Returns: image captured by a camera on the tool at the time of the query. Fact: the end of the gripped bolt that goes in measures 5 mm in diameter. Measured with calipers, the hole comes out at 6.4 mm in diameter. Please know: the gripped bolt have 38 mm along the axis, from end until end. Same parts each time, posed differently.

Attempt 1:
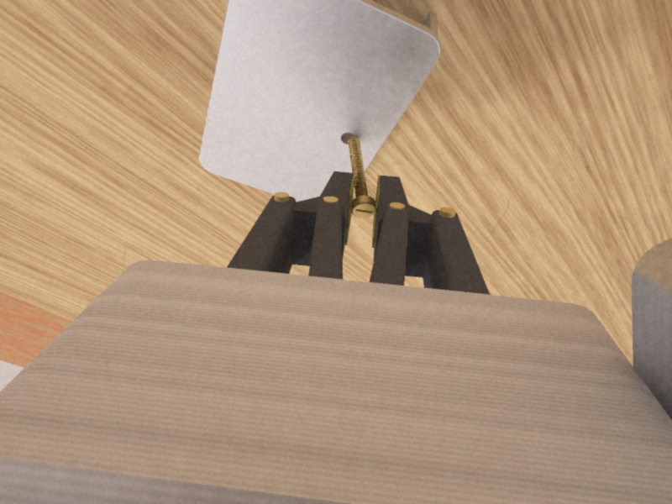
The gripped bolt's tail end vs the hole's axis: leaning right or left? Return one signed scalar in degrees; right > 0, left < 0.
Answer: 11

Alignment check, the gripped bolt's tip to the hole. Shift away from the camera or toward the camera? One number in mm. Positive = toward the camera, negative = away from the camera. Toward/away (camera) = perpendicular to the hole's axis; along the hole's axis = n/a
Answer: 0.3
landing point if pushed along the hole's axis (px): (353, 139)
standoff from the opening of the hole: 0.8 mm

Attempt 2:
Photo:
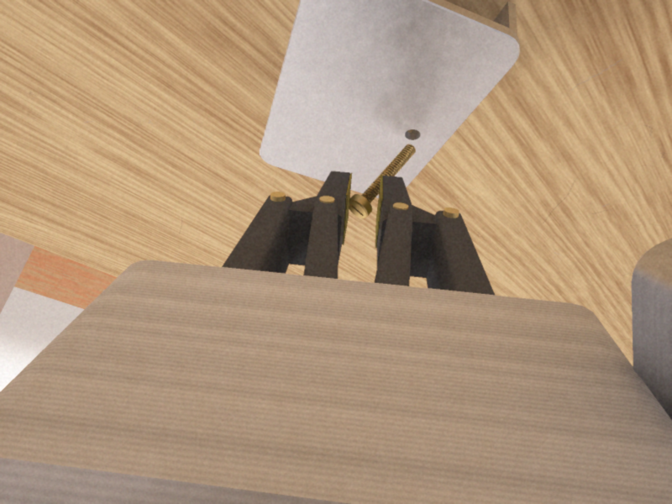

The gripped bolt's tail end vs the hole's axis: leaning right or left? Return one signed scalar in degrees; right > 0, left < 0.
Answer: -29

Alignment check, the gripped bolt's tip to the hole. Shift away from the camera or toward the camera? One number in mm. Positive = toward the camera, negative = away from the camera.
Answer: 1.3
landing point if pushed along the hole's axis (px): (412, 136)
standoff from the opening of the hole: 6.1 mm

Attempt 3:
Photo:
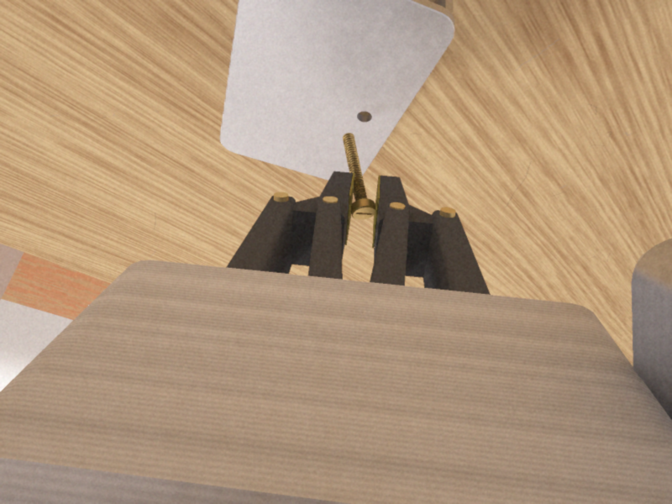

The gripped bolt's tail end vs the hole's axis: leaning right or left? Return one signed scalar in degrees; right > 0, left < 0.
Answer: 15

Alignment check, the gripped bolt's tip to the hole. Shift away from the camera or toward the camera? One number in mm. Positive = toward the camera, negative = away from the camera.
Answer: 0.2
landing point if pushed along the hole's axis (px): (350, 115)
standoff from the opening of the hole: 11.5 mm

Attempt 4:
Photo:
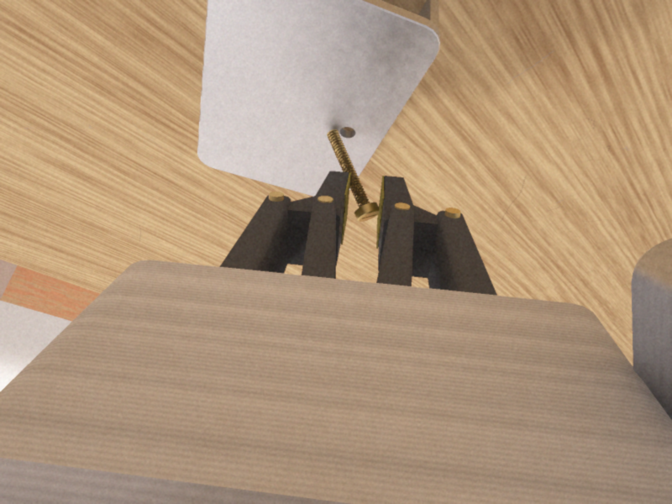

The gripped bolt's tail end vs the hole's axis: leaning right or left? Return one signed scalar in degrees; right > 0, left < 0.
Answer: 30

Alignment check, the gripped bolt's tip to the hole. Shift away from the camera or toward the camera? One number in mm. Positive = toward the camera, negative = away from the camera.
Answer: -0.1
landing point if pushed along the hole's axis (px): (332, 130)
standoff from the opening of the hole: 1.3 mm

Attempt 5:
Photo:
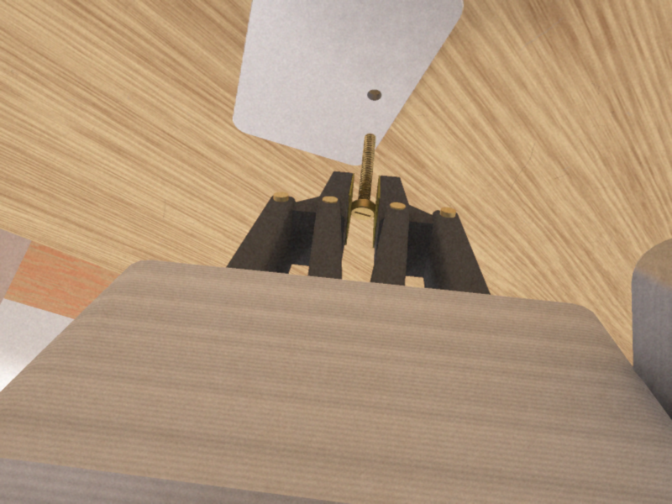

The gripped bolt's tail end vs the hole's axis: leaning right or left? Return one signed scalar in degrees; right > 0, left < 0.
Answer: 0

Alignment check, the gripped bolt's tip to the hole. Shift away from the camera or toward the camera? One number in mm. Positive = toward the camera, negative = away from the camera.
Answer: 0.2
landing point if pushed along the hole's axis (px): (374, 95)
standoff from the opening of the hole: 23.8 mm

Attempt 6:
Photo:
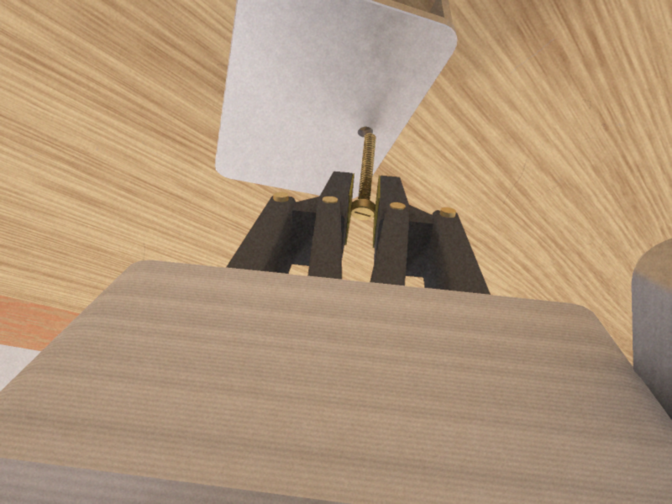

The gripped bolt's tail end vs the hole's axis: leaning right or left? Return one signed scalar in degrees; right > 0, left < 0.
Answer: -6

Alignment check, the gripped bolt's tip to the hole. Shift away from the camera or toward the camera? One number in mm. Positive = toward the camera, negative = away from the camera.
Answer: 0.5
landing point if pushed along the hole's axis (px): (370, 132)
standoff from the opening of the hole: 2.3 mm

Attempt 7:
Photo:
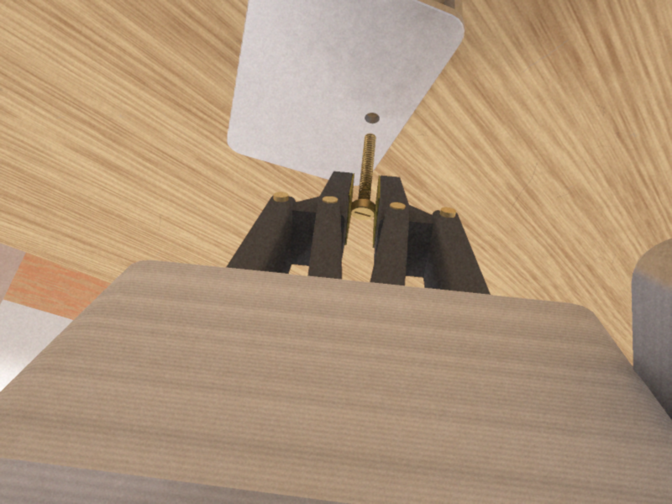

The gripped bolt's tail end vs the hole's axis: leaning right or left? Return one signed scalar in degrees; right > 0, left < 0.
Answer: 0

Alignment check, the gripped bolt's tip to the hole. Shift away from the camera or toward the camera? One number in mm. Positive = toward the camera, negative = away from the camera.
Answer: 0.0
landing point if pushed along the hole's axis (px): (372, 118)
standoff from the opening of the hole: 10.3 mm

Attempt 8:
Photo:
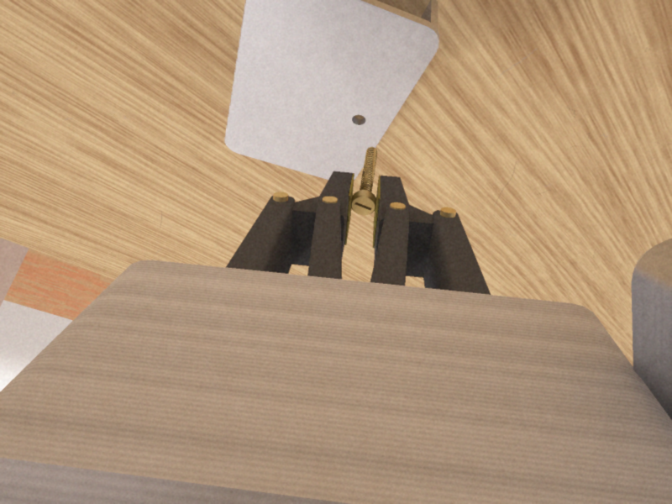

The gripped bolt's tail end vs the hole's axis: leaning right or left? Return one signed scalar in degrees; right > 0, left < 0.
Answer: -2

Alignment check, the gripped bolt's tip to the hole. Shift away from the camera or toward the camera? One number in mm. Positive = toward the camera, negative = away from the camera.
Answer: -3.3
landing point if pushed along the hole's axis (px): (375, 116)
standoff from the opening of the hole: 20.4 mm
